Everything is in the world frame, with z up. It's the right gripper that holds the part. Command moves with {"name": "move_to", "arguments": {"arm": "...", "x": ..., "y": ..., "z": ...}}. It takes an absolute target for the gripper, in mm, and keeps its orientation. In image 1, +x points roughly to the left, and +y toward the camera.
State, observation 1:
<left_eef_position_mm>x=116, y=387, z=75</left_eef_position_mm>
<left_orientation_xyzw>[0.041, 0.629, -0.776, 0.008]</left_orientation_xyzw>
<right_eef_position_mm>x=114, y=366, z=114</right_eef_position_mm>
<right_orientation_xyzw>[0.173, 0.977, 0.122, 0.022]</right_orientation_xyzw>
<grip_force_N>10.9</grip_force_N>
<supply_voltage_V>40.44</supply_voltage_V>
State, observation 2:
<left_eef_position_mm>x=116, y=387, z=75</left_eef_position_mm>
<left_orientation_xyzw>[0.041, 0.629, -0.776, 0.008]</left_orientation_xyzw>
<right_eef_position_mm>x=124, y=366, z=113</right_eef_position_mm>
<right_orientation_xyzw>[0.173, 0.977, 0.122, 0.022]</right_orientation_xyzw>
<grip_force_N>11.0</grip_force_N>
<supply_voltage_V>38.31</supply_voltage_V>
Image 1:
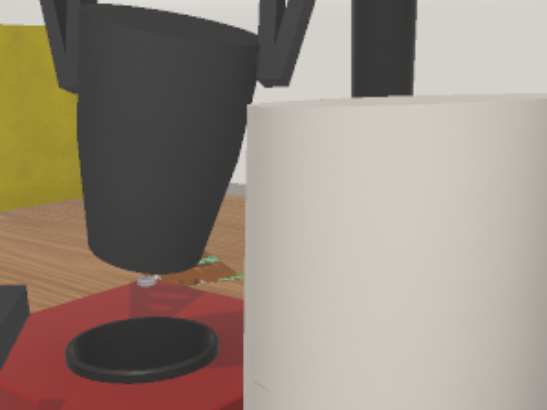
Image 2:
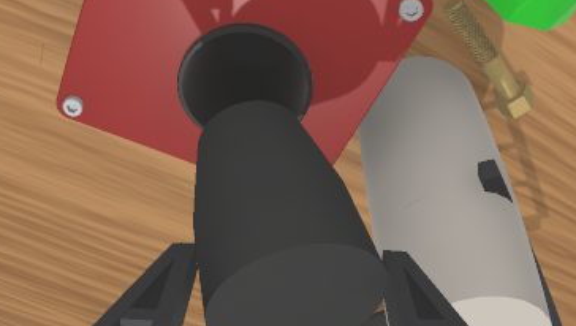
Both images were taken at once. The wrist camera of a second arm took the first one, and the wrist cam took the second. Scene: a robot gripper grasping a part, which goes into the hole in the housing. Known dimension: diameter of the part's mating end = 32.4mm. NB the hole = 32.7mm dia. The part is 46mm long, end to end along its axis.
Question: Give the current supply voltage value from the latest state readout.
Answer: 38.31 V
